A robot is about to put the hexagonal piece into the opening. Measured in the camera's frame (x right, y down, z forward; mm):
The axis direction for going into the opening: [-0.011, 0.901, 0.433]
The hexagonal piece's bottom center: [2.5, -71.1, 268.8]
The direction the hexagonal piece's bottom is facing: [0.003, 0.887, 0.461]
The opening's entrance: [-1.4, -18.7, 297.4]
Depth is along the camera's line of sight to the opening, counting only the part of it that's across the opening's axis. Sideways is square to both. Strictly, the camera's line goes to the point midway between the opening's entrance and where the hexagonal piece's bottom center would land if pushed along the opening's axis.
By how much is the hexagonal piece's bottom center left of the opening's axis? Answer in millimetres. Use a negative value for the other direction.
-3.2
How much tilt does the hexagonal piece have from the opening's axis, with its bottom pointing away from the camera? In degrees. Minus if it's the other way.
+2
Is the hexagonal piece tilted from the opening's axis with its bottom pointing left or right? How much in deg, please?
Right, 1 deg
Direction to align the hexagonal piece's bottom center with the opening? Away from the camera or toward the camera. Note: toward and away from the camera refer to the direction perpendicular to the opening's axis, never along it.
Away
